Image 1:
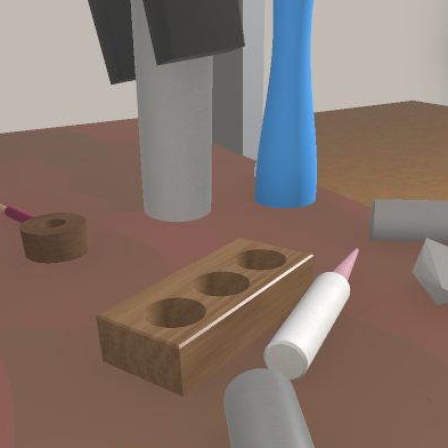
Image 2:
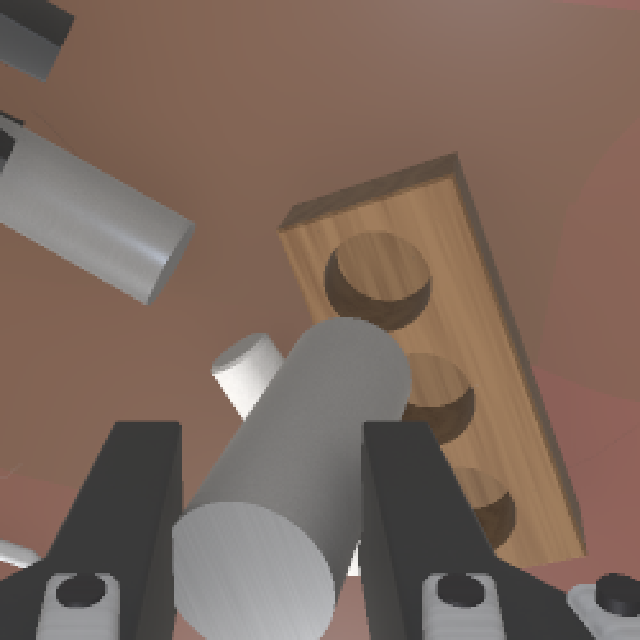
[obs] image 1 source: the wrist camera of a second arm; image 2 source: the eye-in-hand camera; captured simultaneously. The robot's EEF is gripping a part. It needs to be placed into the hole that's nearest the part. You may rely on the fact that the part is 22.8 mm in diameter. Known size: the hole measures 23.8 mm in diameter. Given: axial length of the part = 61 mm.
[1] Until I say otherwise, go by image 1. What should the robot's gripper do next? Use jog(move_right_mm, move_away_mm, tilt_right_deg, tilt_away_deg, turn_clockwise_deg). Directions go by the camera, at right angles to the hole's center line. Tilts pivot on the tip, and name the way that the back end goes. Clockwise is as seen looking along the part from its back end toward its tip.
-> jog(-3.6, -1.0, -2, 4, 0)
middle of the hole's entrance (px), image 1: (174, 312)
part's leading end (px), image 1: (177, 208)
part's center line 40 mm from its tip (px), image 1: (174, 79)
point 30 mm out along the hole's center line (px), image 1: (169, 235)
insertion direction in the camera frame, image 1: [0.03, 0.85, 0.53]
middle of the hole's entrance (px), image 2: (377, 282)
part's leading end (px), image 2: (349, 375)
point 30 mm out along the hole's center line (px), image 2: (360, 337)
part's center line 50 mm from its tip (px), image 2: (270, 532)
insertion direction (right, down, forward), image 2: [0.20, -0.29, 0.93]
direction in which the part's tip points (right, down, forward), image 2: [0.28, -0.29, 0.92]
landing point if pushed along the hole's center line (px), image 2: (373, 298)
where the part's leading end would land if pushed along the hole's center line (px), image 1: (184, 310)
